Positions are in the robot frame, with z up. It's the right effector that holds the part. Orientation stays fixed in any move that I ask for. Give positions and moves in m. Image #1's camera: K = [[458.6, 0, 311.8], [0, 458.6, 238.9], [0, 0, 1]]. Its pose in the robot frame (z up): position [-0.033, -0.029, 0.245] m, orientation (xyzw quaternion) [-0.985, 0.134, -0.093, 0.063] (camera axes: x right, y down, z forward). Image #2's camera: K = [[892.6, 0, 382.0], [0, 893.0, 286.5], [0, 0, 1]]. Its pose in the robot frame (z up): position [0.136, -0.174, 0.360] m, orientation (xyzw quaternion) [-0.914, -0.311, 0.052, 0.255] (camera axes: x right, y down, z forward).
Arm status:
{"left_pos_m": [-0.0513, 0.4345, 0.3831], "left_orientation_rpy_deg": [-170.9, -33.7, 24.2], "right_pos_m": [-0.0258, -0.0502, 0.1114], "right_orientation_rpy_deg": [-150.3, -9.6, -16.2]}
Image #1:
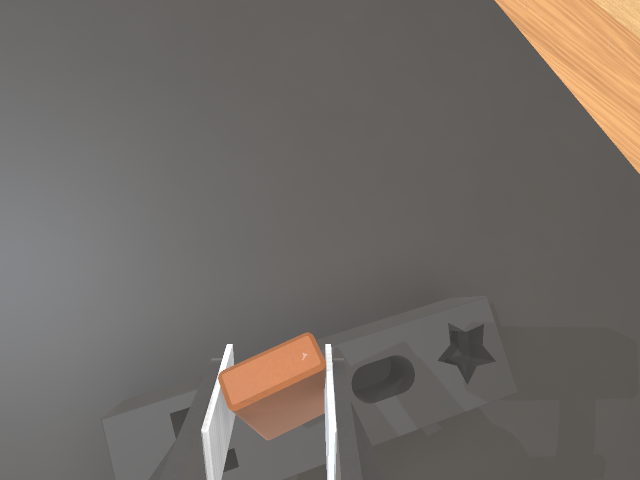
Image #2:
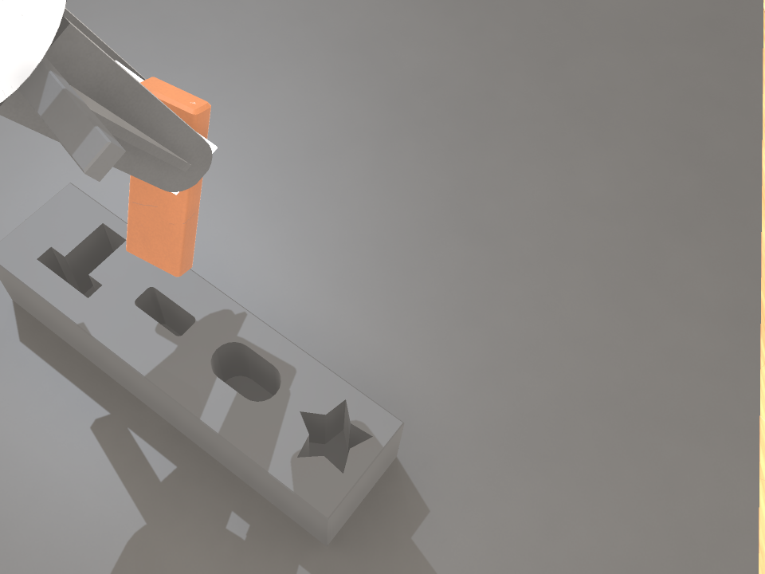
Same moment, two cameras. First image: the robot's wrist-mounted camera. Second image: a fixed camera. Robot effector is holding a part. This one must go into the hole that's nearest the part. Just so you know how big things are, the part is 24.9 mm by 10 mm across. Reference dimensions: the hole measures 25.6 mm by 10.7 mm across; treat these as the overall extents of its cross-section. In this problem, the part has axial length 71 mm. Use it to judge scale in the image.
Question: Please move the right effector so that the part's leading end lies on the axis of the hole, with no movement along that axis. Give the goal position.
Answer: [-0.0231, -0.0559, 0.1114]
